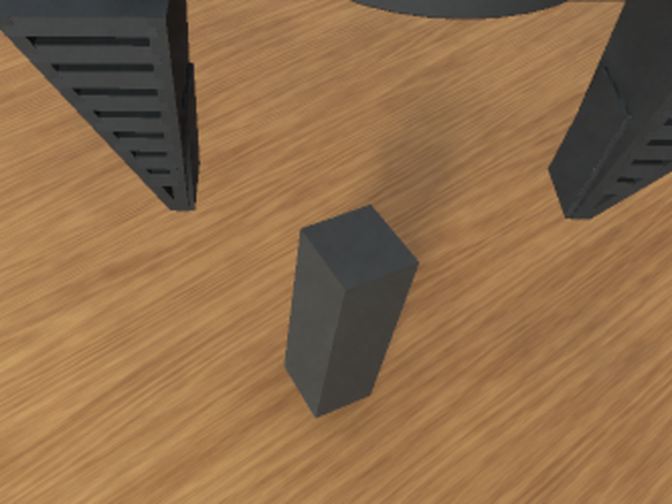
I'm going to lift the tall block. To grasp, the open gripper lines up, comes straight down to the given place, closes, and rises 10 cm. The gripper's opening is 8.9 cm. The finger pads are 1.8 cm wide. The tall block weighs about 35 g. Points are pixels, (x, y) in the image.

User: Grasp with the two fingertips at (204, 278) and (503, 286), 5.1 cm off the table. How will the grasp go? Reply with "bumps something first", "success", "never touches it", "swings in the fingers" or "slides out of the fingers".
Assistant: success
